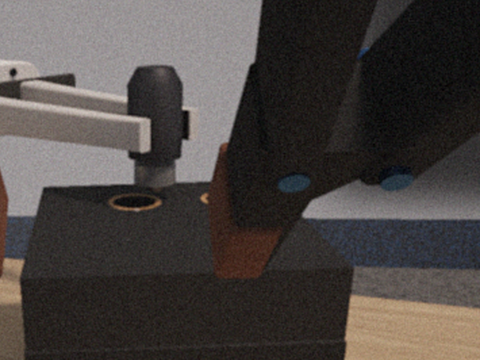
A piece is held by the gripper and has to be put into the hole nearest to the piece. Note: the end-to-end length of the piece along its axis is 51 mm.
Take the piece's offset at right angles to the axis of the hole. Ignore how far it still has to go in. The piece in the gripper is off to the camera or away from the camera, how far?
Away from the camera, 4.8 mm.
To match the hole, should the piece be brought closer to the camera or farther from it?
Closer
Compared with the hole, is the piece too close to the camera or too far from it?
Too far
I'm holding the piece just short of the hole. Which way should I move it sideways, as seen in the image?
Left.
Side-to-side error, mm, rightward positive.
8.8 mm
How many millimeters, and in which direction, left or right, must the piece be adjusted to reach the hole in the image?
8.8 mm, left
